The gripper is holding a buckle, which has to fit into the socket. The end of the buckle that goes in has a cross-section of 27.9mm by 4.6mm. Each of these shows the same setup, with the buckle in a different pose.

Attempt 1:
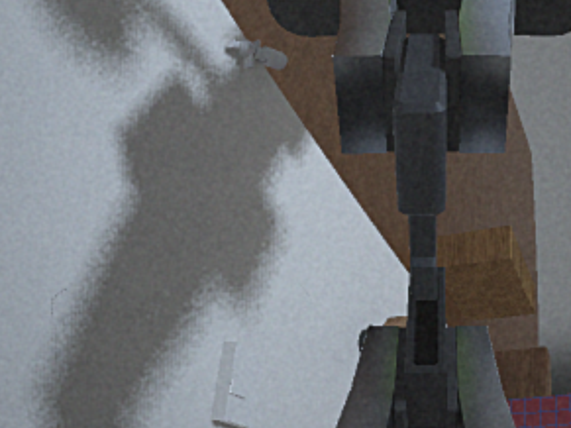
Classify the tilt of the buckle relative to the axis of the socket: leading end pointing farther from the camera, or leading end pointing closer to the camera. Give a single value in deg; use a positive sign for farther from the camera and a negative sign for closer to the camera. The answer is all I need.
0
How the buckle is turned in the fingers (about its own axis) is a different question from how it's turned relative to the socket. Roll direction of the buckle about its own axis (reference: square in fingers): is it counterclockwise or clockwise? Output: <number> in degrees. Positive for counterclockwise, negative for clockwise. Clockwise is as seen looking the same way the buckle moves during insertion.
0
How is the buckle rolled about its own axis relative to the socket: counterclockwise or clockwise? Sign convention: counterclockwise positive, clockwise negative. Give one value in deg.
0
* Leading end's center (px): (425, 255)

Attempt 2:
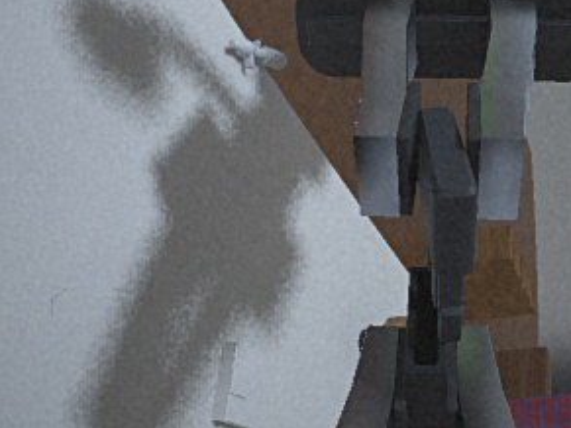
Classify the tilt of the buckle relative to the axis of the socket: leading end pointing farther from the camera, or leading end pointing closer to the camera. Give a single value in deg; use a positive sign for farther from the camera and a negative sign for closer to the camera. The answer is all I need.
0
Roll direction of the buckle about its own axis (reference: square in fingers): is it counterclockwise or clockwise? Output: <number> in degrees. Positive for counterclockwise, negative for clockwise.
+10
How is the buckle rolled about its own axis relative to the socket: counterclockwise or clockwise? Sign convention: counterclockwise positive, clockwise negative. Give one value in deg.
+7
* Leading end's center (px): (443, 300)

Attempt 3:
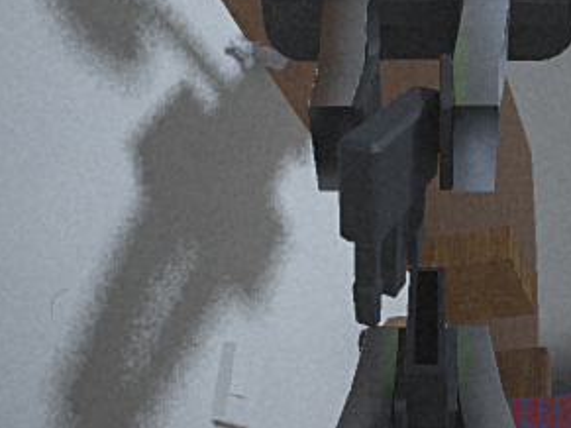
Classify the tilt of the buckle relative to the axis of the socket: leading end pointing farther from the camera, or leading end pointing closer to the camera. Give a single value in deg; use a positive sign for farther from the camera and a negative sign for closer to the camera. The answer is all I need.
-5
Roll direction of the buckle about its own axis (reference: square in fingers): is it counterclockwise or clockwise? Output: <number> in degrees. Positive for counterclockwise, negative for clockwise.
-20
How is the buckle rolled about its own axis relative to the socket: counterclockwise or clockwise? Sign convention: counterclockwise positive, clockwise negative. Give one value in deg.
-21
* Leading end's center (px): (390, 289)

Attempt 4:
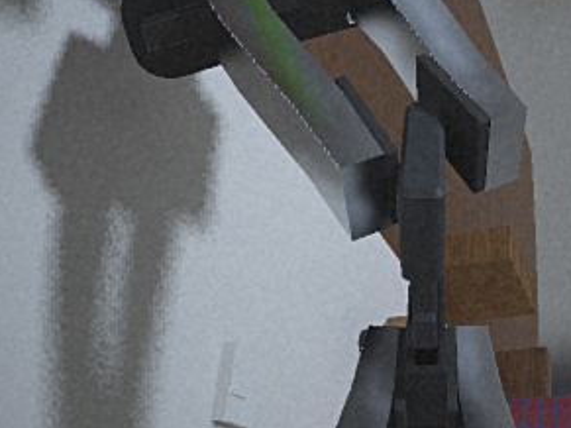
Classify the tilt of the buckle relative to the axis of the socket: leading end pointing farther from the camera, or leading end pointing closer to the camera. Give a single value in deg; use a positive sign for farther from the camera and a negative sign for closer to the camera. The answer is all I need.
0
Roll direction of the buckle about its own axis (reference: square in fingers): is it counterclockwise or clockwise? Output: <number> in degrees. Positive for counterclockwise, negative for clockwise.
-27
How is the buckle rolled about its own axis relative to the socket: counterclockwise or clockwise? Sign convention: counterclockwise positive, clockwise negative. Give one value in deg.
0
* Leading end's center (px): (426, 303)

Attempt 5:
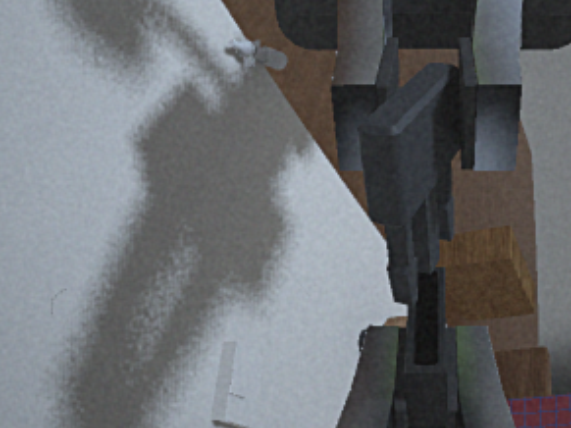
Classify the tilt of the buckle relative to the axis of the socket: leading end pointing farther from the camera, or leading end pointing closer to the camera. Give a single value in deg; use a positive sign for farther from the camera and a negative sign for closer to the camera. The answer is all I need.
-2
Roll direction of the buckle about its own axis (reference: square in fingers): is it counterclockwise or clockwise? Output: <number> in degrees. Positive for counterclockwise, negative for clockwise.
-21
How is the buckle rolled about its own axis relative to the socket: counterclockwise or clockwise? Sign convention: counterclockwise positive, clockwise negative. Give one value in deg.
-21
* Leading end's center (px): (425, 266)
